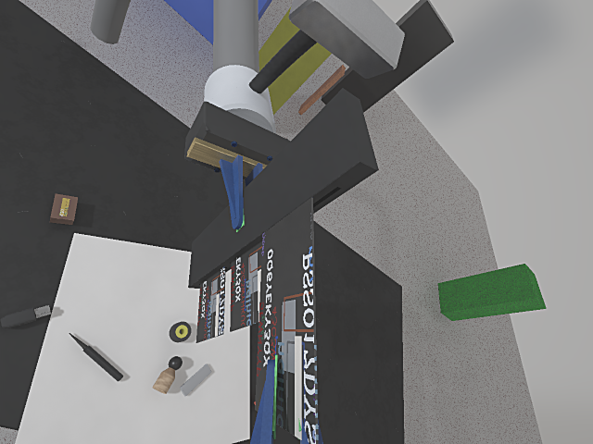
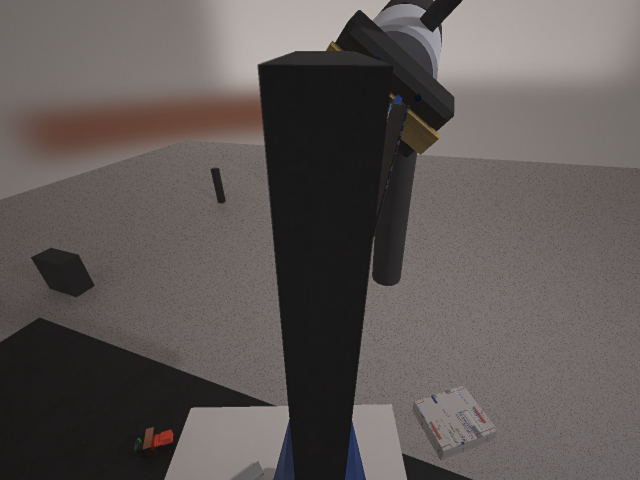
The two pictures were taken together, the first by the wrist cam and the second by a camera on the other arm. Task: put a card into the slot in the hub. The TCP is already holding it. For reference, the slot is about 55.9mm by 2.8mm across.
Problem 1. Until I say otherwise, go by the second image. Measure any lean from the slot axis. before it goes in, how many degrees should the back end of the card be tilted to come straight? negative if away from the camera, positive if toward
+8°
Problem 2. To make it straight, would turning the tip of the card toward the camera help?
No
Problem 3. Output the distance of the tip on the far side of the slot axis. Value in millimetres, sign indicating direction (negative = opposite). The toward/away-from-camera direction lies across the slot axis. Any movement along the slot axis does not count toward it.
-2.7
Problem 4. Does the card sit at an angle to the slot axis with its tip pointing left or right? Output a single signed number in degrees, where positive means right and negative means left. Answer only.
2
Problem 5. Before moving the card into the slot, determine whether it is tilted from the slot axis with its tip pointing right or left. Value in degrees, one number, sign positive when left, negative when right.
-2
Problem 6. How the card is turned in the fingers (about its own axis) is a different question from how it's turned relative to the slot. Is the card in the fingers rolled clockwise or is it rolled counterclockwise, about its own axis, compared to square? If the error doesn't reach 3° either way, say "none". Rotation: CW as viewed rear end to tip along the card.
clockwise
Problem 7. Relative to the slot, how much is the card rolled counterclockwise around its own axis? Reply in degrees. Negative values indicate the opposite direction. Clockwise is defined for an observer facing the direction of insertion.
10
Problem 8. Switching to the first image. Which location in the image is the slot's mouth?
(304, 211)
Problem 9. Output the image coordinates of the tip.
(283, 218)
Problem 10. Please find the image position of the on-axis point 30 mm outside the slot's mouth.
(310, 261)
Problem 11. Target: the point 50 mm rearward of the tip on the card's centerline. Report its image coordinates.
(282, 326)
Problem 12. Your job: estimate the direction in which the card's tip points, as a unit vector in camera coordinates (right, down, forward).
[0.00, -0.94, 0.35]
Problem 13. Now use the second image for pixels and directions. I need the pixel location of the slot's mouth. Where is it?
(322, 229)
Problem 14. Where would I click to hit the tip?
(385, 191)
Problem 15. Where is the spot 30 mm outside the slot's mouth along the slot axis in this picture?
(323, 190)
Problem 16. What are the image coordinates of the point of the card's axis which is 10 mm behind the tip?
(380, 184)
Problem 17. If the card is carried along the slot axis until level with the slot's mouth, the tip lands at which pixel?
(392, 209)
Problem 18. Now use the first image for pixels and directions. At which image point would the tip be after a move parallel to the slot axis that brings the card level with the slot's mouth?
(282, 195)
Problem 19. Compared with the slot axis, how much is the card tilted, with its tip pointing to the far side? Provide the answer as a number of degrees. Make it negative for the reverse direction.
-6
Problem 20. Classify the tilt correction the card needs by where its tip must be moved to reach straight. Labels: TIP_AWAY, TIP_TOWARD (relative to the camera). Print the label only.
TIP_AWAY
